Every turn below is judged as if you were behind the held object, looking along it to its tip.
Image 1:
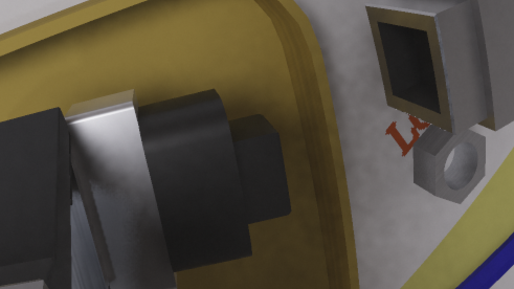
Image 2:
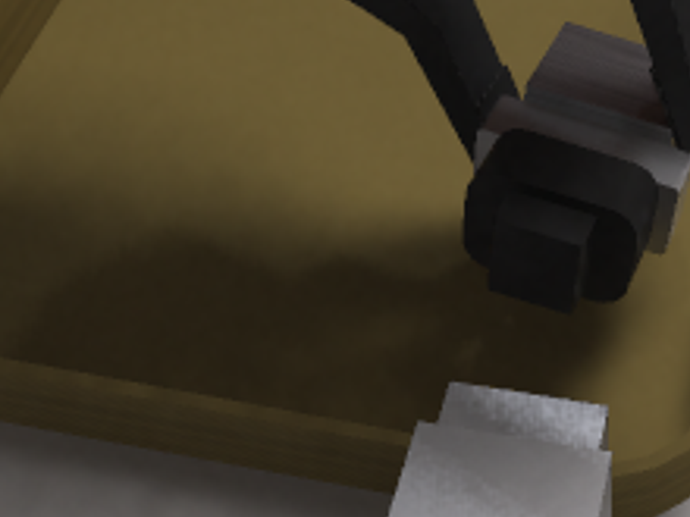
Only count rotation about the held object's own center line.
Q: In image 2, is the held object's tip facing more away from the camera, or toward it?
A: Toward
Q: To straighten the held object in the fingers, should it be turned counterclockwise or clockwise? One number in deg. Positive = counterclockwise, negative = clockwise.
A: -30
